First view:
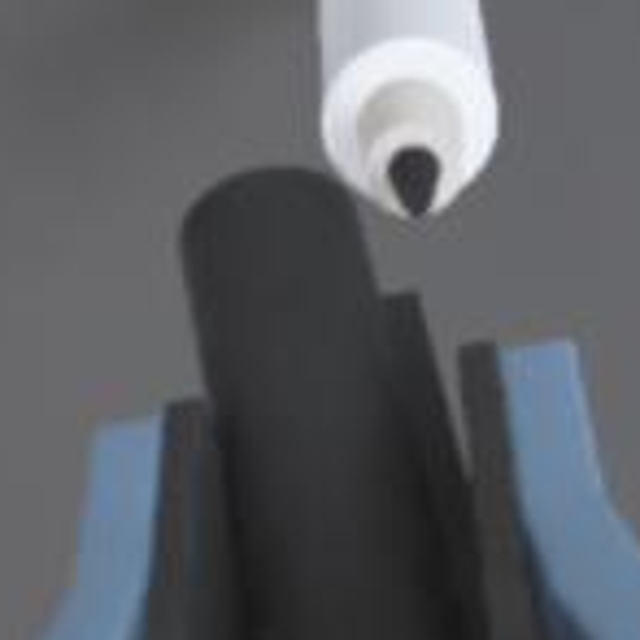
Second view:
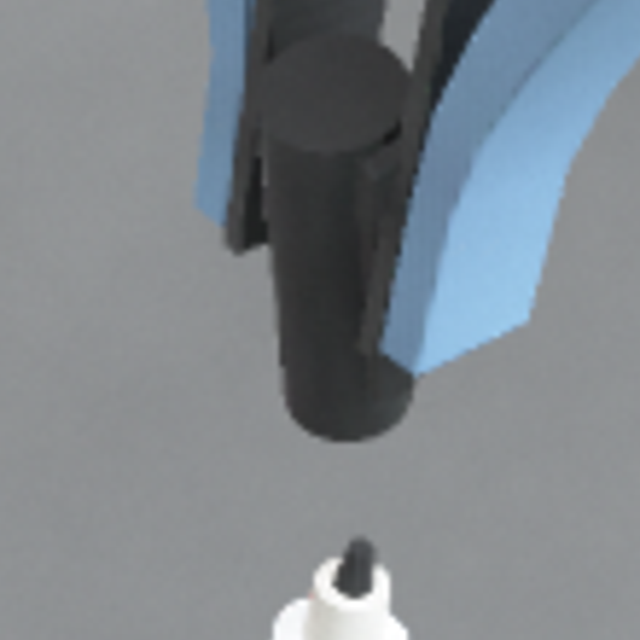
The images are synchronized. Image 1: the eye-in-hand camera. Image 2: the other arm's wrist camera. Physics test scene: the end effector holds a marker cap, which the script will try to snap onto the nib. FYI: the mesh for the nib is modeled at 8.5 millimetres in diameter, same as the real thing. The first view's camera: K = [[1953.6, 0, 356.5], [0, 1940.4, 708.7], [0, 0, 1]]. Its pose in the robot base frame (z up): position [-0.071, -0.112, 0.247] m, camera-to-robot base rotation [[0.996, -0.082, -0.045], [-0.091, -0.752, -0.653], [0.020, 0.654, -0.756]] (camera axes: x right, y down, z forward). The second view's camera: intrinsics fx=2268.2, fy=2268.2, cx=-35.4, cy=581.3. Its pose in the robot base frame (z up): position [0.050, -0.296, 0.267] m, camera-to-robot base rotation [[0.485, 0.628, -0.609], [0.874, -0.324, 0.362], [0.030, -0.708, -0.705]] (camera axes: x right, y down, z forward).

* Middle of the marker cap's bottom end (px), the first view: (269, 233)
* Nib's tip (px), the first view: (416, 201)
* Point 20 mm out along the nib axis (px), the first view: (429, 336)
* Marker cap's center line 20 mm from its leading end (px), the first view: (318, 453)
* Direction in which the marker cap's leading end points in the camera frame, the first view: [-0.18, -0.84, 0.52]
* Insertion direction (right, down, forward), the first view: [-0.02, -0.65, 0.76]
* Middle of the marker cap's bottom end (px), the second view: (348, 390)
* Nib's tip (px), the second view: (361, 547)
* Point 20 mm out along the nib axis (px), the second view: (393, 393)
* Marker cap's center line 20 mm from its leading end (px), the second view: (342, 269)
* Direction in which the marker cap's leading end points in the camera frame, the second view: [0.17, 0.48, 0.86]
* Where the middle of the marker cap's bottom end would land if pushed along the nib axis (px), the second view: (332, 471)
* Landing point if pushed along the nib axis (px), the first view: (271, 164)
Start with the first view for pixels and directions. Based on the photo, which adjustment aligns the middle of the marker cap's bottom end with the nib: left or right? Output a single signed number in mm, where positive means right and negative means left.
11
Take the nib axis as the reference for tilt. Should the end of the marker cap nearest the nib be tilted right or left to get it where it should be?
right
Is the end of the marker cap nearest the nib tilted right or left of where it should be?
left
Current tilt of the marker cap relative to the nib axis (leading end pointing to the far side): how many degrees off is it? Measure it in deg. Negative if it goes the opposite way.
-18
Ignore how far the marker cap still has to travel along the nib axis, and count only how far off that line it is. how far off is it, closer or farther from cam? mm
closer, 3 mm
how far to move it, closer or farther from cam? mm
farther, 3 mm
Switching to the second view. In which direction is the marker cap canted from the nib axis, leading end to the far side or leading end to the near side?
Far side
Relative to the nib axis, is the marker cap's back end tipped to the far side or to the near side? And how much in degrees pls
18° to the near side
